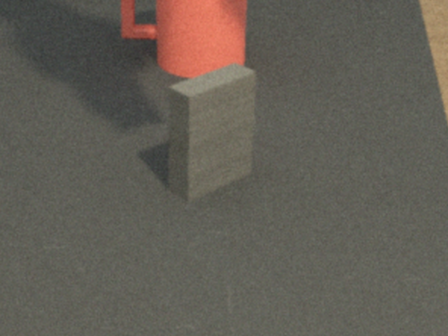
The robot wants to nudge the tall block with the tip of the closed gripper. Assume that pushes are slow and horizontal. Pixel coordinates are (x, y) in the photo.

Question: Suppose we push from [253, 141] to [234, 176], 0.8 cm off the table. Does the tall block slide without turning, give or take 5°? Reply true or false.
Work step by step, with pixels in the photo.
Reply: In the photo, it goes mostly down.
The center of mass is at [211, 132]. Projected to the push's height, it's at [210, 171].
The push's line passes right of the center of mass.
Pushing down, right of the center of mass, turns it clockwise.
Answer: false
